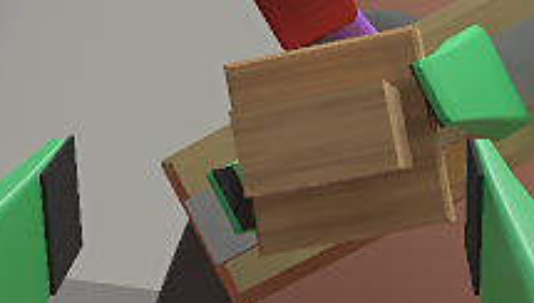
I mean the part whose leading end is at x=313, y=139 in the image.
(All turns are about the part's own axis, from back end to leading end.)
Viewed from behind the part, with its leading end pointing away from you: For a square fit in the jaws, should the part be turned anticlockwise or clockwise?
clockwise

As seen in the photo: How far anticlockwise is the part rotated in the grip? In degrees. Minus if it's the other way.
-16

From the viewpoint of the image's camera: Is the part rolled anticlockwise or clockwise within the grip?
clockwise

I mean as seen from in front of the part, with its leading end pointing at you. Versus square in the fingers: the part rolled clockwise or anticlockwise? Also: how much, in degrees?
clockwise, 16°
